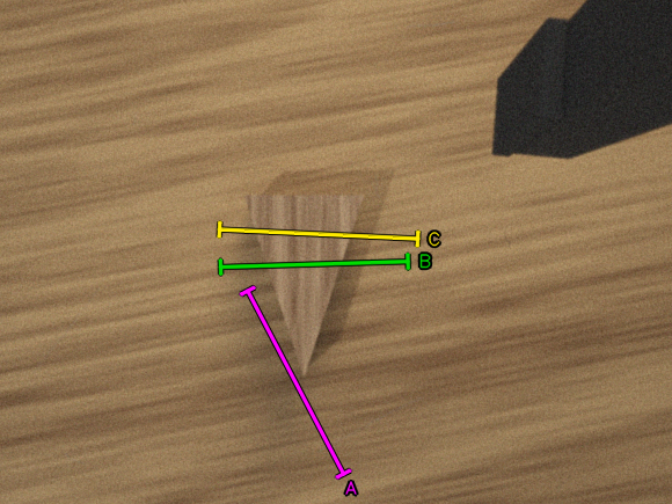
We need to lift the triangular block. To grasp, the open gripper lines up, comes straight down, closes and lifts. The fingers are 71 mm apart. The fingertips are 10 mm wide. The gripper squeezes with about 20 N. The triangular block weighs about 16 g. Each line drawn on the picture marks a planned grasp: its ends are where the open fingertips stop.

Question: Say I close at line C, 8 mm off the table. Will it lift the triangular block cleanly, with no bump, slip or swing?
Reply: Yes
